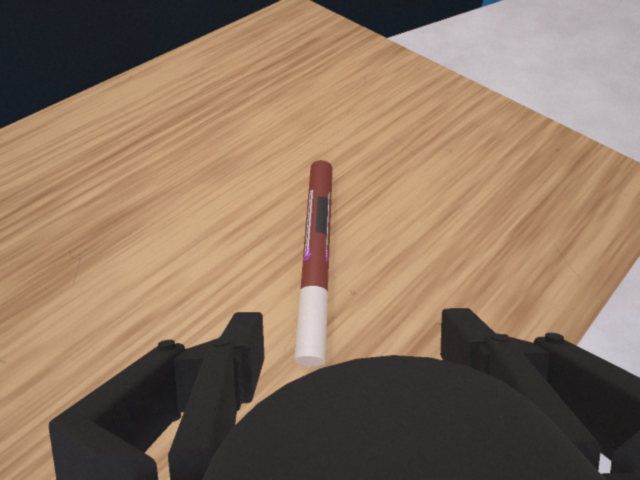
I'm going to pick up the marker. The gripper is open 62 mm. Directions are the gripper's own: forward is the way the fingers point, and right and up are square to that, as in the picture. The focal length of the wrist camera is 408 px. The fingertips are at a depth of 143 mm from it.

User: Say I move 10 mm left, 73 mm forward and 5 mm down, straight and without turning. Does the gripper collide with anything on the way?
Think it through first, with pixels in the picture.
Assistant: Path of the gripper's tip: (352, 335) to (323, 287)
Height above the table: 82 mm to 26 mm
Nothing is in the way.
Answer: No
